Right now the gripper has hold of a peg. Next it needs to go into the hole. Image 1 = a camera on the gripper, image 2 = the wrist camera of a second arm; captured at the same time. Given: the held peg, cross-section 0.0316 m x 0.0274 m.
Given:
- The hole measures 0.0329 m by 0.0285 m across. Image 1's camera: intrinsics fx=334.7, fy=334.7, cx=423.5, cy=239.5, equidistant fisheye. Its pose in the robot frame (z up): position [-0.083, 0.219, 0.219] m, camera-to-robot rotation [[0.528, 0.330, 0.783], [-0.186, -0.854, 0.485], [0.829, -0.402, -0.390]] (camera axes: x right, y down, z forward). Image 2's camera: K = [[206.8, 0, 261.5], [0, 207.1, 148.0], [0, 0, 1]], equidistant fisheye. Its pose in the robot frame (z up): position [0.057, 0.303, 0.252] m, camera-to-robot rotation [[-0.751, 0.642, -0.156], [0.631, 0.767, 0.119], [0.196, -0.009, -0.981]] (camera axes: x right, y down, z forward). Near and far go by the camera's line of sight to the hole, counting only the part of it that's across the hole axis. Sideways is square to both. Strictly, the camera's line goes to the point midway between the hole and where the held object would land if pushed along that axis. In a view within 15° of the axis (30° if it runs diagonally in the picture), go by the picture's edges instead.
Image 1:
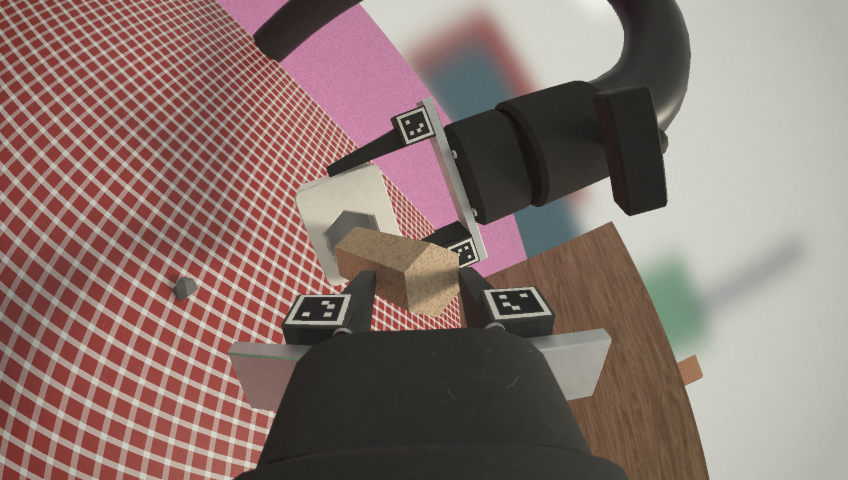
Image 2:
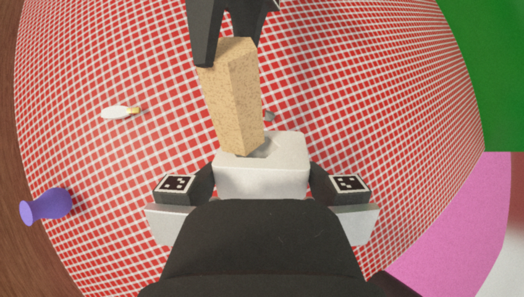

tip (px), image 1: (359, 254)
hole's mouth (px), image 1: (353, 238)
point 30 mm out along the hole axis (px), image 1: (361, 255)
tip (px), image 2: (241, 137)
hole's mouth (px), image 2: (253, 144)
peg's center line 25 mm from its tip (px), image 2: (235, 108)
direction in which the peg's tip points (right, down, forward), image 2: [0.06, 0.62, 0.79]
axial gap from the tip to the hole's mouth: 5.4 mm
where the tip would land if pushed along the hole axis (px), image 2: (241, 144)
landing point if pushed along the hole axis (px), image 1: (358, 251)
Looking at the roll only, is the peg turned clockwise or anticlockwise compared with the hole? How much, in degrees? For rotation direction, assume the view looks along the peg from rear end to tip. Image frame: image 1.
clockwise, 13 degrees
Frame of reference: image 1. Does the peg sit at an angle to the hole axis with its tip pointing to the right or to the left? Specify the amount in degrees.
left, 21 degrees
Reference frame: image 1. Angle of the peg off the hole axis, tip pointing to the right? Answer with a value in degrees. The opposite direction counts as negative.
-21
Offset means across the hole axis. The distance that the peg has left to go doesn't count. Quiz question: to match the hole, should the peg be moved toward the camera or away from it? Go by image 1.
Toward it
